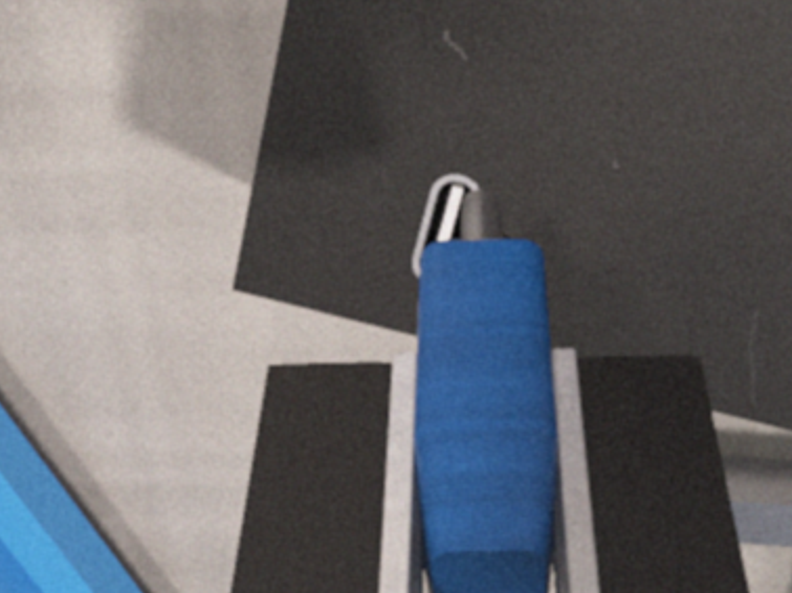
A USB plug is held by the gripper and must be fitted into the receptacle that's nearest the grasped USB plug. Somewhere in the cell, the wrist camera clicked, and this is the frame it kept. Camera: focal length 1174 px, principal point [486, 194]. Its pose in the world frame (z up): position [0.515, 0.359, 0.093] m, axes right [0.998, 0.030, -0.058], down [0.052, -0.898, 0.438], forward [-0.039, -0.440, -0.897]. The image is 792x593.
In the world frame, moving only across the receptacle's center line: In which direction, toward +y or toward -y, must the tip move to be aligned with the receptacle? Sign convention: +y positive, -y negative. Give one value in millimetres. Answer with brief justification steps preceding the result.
Move to the right ≈ -2.5 mm, along [0.99, -0.12, 0.00]
Move further from the camera ≈ 5.9 mm, along [-0.12, -0.99, 0.00]
y: -2.5 × -0.12 + 5.9 × -0.99 = -5.5 mm
Final answer: -5.5

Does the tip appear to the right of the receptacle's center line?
yes

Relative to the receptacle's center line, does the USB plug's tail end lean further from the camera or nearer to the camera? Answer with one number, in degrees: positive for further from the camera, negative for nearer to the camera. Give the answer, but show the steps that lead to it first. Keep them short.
Tip at [481, 236]
20 mm back along its center line: [487, 498]
If it were straight, that would be at [456, 428]
The difference has a component of 72.4 px further from the camera
At about 15.94 px/mm, that's 72.4 / 15.94 = 4.5 mm
Its tail end leans asin(4.5 / 20) = 13° that way, so its tip points nearer to the camera
Final answer: +13

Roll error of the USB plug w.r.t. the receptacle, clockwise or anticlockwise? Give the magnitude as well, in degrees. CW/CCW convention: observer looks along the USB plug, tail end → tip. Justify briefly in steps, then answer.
Across its tip, its midline runs from [462, 236] to [501, 236]
Matched to the receptacle, that would run from [462, 233] to [500, 239]
So it's rolled about 15° anticlockwise
Final answer: anticlockwise, 15°

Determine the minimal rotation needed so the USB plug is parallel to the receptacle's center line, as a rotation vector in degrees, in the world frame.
[-14, -5, 0]

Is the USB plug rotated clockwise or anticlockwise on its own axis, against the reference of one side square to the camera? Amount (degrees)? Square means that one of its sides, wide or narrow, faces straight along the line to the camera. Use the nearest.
0°

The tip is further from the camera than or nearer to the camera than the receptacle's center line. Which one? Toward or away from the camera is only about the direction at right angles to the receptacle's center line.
nearer

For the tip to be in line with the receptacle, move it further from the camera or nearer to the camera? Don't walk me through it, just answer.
further

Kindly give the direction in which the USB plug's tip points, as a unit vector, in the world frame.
[-0.08, 0.24, -0.97]

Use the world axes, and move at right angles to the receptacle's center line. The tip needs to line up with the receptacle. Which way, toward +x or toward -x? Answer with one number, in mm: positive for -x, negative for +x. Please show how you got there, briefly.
Move to the right ≈ -2.5 mm, along [0.99, -0.12, 0.00]
Move further from the camera ≈ 5.9 mm, along [-0.12, -0.99, 0.00]
x: -2.5 × 0.99 + 5.9 × -0.12 = -3.2 mm
Final answer: +3.2

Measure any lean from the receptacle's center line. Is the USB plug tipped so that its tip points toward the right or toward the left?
Its tip points toward the left.

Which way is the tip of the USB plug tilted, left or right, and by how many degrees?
Left, 6 degrees

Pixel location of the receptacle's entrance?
[446, 231]

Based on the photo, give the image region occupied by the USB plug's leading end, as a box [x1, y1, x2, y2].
[461, 187, 501, 282]

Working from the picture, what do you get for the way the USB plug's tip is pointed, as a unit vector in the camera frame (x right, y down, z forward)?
[-0.02, -0.64, 0.77]

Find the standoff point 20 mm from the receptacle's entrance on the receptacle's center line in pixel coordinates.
[416, 387]

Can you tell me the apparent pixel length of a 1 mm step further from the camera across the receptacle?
11.8

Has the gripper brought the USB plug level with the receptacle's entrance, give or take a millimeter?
no

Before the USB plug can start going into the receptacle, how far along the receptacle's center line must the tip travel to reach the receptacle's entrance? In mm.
11.0 mm

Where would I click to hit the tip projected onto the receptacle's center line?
[431, 308]

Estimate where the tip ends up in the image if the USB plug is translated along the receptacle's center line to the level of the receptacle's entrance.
[490, 165]
